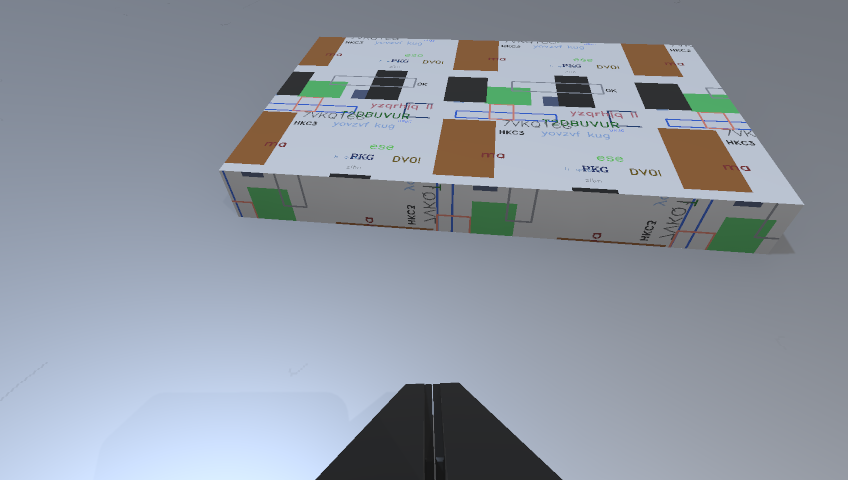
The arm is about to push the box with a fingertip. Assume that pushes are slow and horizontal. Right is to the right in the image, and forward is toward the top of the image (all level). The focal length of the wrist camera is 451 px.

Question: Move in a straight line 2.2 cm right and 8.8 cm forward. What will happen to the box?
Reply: It slides along with almost no turn.
